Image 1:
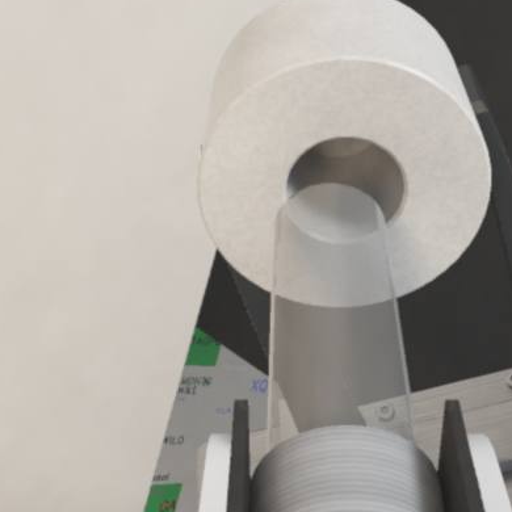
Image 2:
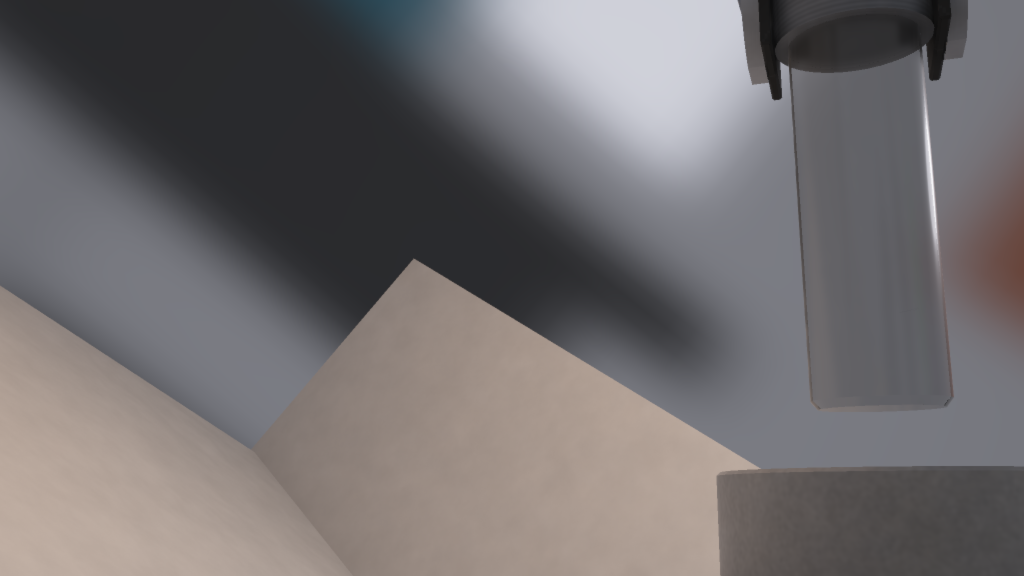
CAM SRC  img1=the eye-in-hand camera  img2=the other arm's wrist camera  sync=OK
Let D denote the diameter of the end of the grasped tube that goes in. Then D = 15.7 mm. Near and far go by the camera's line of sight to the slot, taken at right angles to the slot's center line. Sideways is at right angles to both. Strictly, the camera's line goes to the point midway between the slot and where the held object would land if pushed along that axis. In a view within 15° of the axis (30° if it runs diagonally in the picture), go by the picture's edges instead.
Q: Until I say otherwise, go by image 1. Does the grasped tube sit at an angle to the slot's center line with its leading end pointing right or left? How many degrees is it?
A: Right, 0.3°
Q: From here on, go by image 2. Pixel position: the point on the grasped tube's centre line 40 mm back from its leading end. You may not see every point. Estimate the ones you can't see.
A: [855, 83]
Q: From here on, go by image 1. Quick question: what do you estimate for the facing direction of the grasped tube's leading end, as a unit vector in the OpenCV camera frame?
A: [0.00, -0.53, 0.85]
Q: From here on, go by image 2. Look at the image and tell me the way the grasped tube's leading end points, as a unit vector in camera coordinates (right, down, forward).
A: [0.01, 0.98, -0.18]
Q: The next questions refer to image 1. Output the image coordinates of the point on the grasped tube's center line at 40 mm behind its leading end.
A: [342, 449]
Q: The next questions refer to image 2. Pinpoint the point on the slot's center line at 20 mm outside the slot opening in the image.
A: [895, 301]
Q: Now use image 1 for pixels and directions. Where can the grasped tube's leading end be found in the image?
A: [329, 226]
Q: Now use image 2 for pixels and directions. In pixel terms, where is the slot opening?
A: [909, 472]
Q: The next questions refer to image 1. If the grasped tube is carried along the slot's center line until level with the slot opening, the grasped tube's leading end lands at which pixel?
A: [327, 198]
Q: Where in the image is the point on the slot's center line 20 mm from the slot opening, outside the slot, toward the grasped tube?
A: [353, 273]
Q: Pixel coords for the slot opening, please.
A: [345, 192]
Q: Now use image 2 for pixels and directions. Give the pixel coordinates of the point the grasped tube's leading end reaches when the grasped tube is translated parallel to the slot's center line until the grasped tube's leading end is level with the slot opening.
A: [885, 472]
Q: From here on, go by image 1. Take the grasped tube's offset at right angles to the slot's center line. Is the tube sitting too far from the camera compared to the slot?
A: Yes
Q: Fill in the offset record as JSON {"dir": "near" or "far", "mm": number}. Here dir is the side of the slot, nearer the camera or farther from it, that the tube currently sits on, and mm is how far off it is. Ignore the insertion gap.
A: {"dir": "far", "mm": 0.9}
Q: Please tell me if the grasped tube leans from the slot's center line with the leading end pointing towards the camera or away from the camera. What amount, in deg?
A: Towards, 1.9°
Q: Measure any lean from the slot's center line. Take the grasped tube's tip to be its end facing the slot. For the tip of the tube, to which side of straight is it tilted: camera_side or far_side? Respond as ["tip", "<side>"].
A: ["tip", "camera_side"]
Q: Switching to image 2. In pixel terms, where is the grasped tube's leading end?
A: [881, 408]
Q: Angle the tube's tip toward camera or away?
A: toward
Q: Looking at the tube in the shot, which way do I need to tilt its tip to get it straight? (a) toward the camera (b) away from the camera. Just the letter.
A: a
